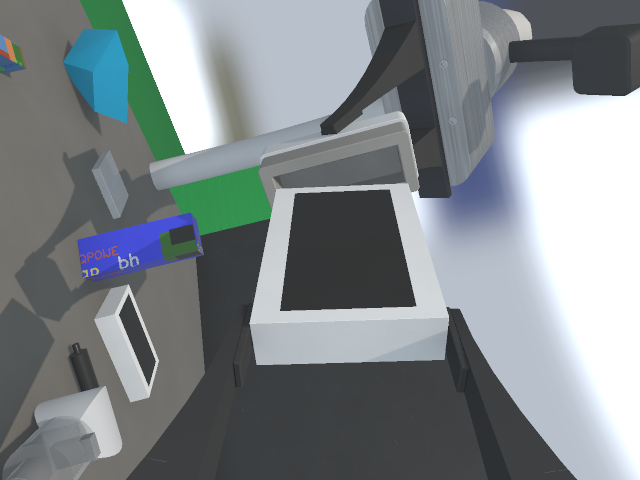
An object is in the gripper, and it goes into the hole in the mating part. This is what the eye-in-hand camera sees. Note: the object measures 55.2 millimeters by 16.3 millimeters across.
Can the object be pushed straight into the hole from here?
Not yet. Tilt the object's tail end 4 degrees toward the camera, pivoting on its tip. Turn it 13 degrees counterclockwise, as seen from its tail end. Shift the object 1.5 mm left and 6.0 mm toward the camera. Then slide it straight in.

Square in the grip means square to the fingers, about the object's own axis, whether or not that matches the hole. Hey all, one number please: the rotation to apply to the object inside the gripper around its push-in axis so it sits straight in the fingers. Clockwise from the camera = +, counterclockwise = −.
3°

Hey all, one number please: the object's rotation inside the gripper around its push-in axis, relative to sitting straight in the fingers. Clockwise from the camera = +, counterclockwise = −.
-3°

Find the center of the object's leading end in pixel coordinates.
(342, 203)

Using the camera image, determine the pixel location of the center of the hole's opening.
(338, 180)

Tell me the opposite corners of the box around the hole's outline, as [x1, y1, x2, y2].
[272, 145, 405, 211]

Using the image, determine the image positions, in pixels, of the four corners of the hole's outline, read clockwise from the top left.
(272, 177), (397, 145), (405, 182), (284, 211)

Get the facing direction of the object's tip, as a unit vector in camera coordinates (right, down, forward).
[0.01, -0.53, 0.85]

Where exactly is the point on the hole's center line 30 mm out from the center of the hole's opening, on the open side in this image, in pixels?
(338, 208)

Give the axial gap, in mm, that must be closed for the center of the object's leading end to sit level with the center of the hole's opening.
11.8 mm

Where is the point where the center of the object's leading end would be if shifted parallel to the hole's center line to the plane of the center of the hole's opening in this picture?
(342, 192)

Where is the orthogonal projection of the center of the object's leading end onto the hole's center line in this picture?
(338, 190)
